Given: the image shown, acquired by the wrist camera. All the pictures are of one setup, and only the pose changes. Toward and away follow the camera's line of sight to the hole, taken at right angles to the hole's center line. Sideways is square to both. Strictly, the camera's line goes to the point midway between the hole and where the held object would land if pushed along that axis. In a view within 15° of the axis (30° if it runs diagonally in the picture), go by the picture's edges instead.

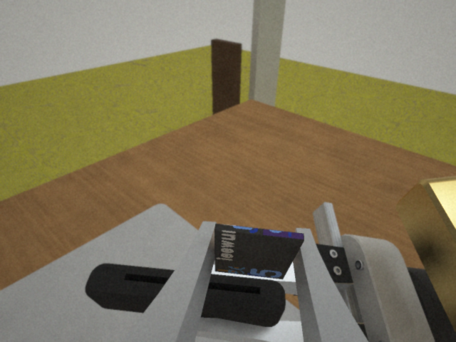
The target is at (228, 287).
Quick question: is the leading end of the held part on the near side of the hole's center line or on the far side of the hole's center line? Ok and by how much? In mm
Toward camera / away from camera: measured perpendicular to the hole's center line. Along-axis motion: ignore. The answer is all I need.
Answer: 2.1 mm to the far side
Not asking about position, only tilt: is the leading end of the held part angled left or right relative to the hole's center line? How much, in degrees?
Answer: 2.7 deg left
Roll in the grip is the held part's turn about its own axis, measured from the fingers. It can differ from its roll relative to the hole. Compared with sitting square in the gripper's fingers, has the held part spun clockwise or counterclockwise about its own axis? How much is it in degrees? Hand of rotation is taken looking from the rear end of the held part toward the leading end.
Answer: 0.1 deg clockwise
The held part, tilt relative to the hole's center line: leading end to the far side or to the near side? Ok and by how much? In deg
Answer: 1.2 deg to the far side
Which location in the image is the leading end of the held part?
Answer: (248, 272)

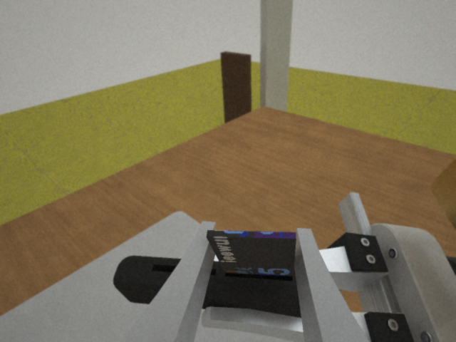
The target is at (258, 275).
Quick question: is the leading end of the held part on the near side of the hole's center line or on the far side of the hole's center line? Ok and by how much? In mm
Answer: 0.0 mm
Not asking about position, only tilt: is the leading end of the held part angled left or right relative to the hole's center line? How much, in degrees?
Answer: 4.0 deg right
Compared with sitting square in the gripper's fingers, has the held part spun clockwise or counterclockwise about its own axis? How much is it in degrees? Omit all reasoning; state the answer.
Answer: 0.5 deg counterclockwise
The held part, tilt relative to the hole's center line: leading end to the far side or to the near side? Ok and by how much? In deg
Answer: 5.8 deg to the far side
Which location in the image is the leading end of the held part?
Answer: (258, 271)

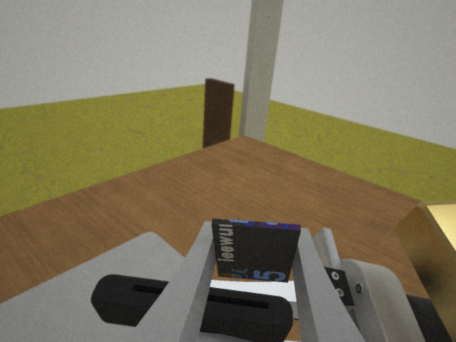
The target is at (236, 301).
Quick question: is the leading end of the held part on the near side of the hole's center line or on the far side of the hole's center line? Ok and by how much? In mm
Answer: 3.0 mm to the far side
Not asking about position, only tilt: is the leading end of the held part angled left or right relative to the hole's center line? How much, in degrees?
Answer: 4.5 deg right
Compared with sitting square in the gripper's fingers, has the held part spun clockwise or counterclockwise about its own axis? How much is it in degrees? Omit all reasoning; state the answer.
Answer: 0.0 deg
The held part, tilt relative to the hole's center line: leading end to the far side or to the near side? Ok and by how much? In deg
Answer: 3.1 deg to the far side
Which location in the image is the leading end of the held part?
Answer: (252, 277)

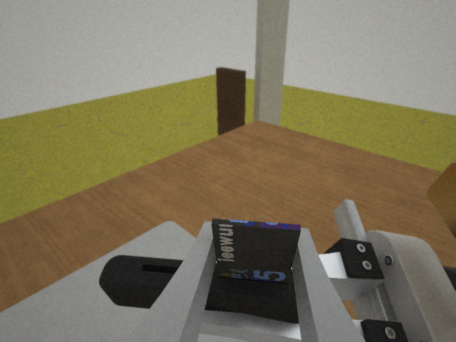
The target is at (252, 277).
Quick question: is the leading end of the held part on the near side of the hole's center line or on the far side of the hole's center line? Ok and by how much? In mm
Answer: 0.0 mm
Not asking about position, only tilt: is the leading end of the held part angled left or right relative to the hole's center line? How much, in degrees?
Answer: 0.0 deg
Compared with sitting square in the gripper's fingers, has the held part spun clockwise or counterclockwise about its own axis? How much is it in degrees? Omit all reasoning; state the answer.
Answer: 0.0 deg
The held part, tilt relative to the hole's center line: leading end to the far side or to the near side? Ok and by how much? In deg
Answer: 0.0 deg
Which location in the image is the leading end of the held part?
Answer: (252, 277)

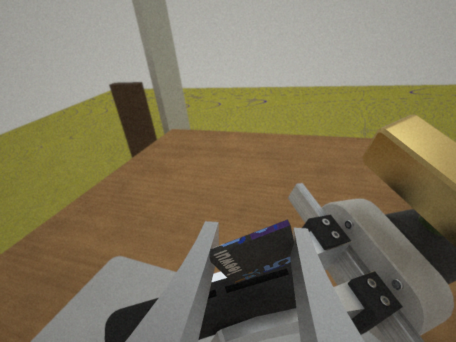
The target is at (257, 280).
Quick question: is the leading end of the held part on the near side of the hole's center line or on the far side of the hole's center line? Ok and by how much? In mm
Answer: 1.3 mm to the far side
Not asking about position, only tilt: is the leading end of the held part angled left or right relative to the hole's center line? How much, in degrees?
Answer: 10.2 deg right
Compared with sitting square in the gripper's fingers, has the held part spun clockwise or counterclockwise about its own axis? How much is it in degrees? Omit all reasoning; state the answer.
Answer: 22.3 deg counterclockwise
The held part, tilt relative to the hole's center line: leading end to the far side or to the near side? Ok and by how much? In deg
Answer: 13.0 deg to the far side
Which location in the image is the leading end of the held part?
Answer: (264, 269)

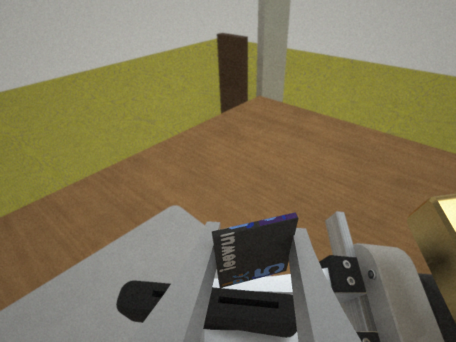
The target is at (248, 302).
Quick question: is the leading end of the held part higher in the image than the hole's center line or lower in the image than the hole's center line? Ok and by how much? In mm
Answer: 2.6 mm higher
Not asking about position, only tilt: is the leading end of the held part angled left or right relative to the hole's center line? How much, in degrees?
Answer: 1.2 deg left
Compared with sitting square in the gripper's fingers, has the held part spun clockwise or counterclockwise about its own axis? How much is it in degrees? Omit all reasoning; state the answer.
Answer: 20.1 deg counterclockwise
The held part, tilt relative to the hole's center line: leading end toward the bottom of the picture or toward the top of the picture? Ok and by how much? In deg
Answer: 6.5 deg down
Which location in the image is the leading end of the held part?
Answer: (252, 277)

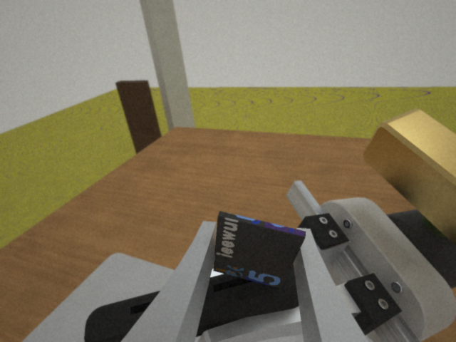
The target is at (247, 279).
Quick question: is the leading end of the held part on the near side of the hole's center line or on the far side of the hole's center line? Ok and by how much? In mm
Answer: 0.0 mm
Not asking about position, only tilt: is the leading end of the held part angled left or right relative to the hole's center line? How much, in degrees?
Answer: 6.3 deg left
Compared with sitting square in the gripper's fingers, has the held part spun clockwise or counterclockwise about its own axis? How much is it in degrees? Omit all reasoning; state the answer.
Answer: 6.9 deg clockwise
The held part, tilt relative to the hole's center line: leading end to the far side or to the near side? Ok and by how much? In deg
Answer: 0.9 deg to the near side
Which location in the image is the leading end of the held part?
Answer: (247, 277)

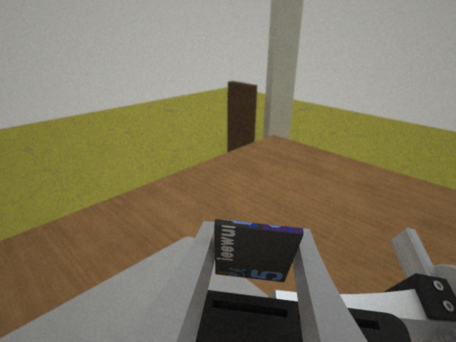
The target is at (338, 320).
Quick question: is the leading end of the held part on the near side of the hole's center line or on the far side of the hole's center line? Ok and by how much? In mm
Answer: 3.0 mm to the far side
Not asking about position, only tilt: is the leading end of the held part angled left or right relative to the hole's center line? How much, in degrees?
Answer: 4.4 deg left
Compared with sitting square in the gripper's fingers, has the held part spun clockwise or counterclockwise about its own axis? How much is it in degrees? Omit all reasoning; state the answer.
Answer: 0.1 deg clockwise
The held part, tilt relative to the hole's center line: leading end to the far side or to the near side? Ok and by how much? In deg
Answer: 3.0 deg to the far side
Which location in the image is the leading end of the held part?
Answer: (249, 275)
